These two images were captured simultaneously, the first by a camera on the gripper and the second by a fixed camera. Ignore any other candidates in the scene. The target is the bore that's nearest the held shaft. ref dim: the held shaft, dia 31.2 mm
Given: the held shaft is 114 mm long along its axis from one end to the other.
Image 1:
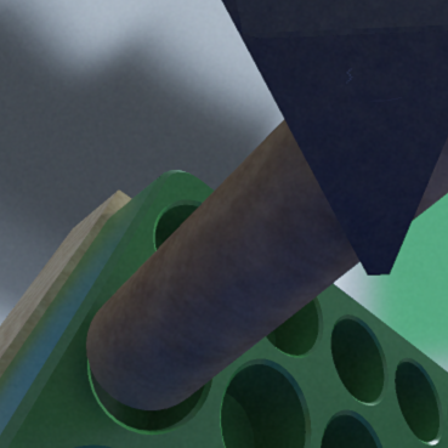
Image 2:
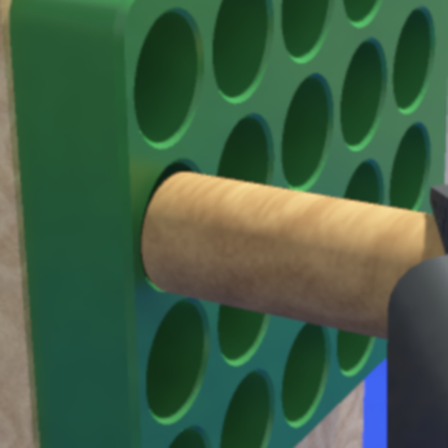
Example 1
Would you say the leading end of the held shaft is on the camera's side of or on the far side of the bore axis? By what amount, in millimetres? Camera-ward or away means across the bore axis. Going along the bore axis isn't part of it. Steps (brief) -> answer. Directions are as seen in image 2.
Image 2: leading end at (178, 232), bore at (174, 225)
Image 1: leading end at (152, 345), bore at (157, 358)
Let g be the gap along the axis, d the offset away from image 2's camera, and s the offset downward in image 2
s ≈ 1.6 mm
In image 2 it looks 1.4 mm out along the axis: 0.88 g + 0.47 d = 1.4
In image 1 it looks -3.5 mm across the axis (down is positive): 0.98 d + 0.18 s = -3.5
Solving: g = 3.7 mm, d = -3.9 mm
=> 3.9 mm to the camera's side

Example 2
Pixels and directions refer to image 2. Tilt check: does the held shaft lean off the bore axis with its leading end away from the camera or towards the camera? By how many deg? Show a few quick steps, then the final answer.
Leading end at (178, 232)
50 mm back along its center line: (344, 264)
If it were straight, that would be at (355, 268)
The difference has a component of 10.0 px towards the camera
At about 1.56 px/mm, that's 10.0 / 1.56 = 6.4 mm
Its back end leans asin(6.4 / 50) = 7° that way, so its leading end points away from the camera
=> 7 degrees away
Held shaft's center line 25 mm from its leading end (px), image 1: (209, 294)
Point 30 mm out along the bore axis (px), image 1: (235, 312)
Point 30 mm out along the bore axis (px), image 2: (277, 245)
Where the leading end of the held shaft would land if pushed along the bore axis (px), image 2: (166, 230)
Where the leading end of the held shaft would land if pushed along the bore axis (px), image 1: (143, 350)
